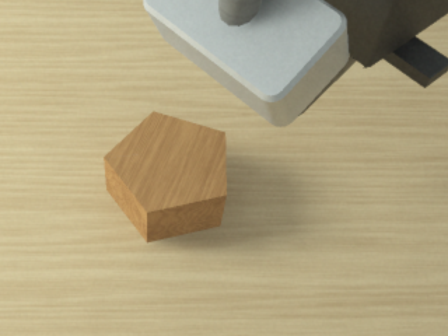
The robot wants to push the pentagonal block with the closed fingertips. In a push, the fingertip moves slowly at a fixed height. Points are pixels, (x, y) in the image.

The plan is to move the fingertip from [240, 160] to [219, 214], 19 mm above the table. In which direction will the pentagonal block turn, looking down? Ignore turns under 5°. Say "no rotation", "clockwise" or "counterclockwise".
clockwise

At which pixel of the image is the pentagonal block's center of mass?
[170, 177]

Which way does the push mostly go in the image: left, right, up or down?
down
